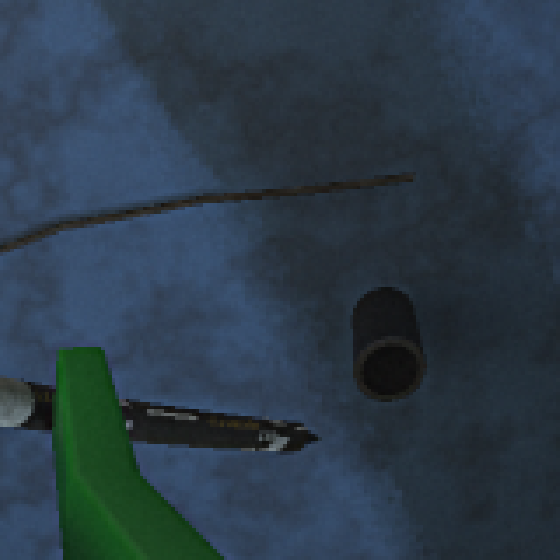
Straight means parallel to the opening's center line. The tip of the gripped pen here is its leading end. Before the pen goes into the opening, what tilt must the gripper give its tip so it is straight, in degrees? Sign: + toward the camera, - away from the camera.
+26°
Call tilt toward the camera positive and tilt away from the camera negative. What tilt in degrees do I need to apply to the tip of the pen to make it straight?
+26°
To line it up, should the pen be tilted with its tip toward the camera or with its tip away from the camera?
Tilt it 26° with its tip toward the camera.
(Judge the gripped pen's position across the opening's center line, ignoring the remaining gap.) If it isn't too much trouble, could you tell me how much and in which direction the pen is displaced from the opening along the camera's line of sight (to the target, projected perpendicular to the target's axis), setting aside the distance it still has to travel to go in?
13.2 mm away from the camera
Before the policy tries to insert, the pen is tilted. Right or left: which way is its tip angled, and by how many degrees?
Right, 17 degrees
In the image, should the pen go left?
No
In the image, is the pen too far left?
Yes
